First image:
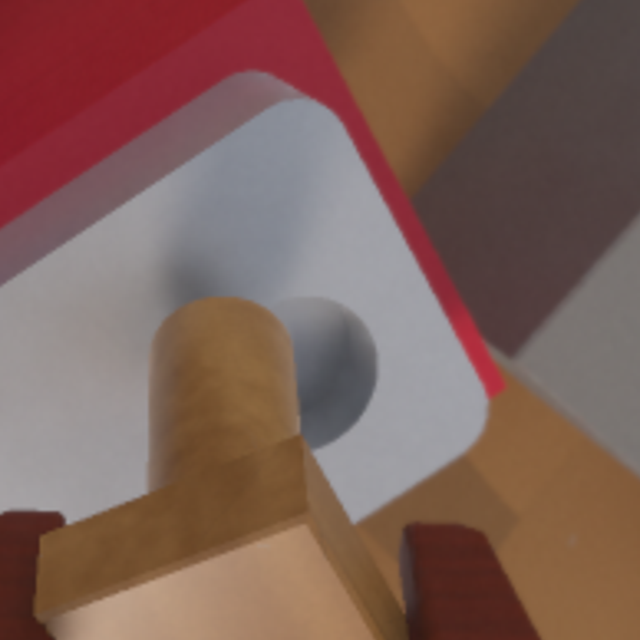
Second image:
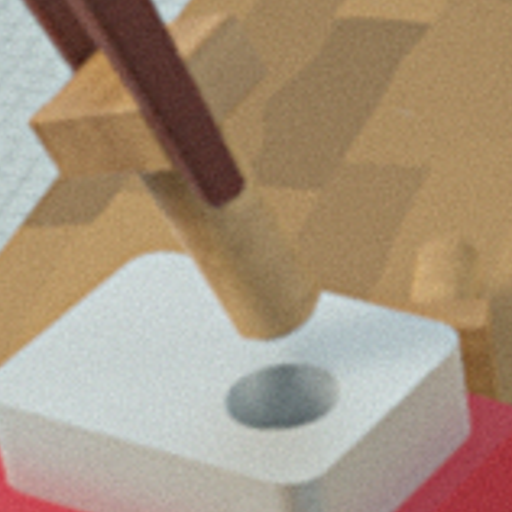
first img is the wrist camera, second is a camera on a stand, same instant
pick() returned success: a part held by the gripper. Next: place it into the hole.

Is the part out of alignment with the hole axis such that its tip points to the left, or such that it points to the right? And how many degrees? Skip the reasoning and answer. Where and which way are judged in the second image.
19.6° right
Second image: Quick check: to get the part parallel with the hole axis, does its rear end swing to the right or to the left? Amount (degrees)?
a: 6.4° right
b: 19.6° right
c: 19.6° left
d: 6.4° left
b
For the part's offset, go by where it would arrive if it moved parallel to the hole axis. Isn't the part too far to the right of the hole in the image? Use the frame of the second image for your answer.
Yes
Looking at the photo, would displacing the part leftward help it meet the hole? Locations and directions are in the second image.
Yes
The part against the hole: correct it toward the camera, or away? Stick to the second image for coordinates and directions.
toward the camera
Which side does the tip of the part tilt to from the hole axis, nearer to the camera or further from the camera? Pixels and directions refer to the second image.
Nearer
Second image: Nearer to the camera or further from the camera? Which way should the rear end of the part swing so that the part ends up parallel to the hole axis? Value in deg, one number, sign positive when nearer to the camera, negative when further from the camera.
7.3
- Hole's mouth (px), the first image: (299, 376)
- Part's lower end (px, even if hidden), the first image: (220, 346)
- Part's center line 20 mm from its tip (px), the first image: (225, 474)
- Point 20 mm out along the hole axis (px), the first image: (363, 446)
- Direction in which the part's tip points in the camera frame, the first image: [0.03, -0.65, 0.76]
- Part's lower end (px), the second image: (285, 320)
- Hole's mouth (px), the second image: (283, 396)
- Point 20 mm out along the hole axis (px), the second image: (261, 278)
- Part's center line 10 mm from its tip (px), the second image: (251, 265)
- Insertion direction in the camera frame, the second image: [0.05, 0.75, 0.66]
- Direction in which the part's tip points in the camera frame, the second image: [0.40, 0.72, 0.57]
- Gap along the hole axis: 5.5 mm
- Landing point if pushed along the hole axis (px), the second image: (291, 352)
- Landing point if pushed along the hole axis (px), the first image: (206, 329)
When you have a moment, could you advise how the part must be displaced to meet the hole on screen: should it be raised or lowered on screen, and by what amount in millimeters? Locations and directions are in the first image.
Lowered, 5.7 mm
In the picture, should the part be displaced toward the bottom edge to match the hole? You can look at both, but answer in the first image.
Yes
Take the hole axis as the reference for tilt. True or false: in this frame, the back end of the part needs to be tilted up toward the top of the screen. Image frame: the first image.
True
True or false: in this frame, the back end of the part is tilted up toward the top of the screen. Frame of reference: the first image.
False
